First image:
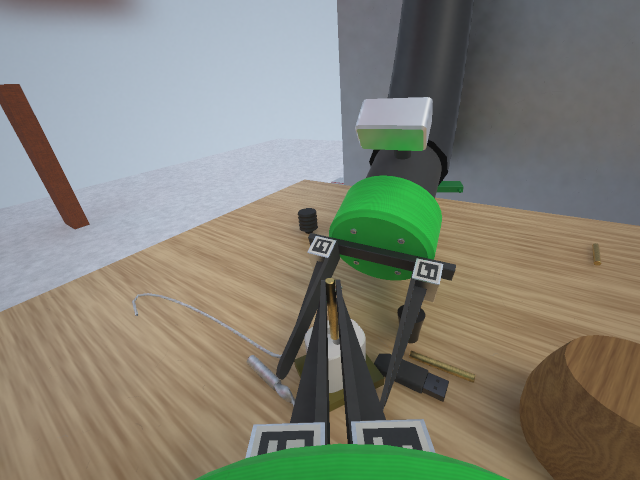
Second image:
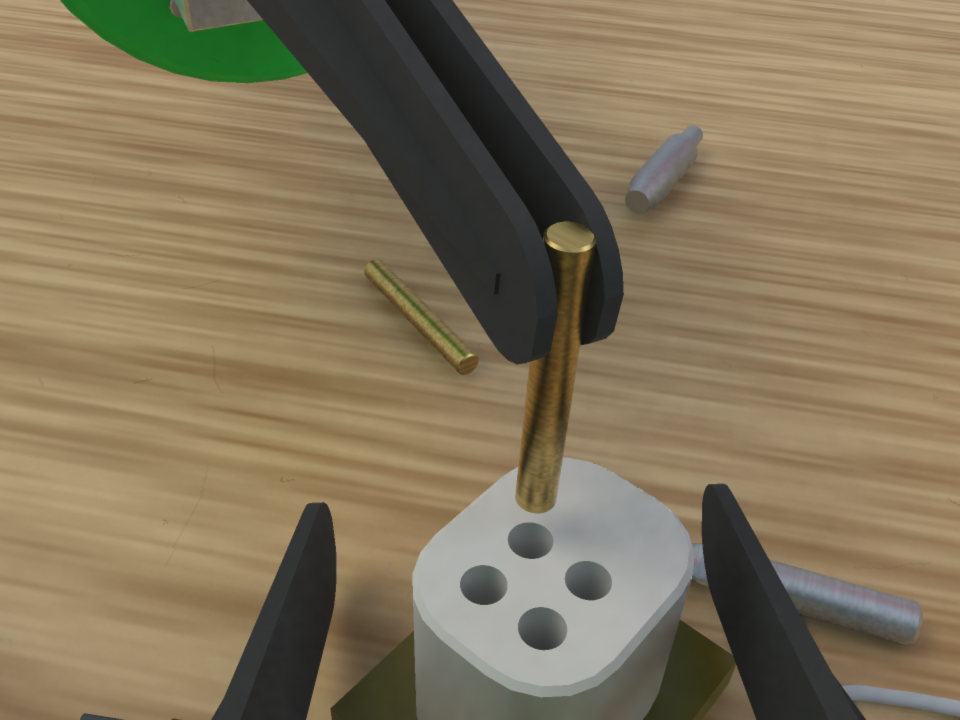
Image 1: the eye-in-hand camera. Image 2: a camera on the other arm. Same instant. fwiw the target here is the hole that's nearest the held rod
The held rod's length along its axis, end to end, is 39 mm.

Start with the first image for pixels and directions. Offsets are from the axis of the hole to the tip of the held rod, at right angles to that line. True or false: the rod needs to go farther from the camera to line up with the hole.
True
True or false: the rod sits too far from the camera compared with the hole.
False
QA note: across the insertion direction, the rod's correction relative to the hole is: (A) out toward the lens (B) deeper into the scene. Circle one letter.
B
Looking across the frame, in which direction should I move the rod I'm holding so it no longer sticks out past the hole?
To the right.
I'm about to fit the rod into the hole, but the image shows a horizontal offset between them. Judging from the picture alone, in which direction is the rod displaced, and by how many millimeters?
Left, 1.3 mm.
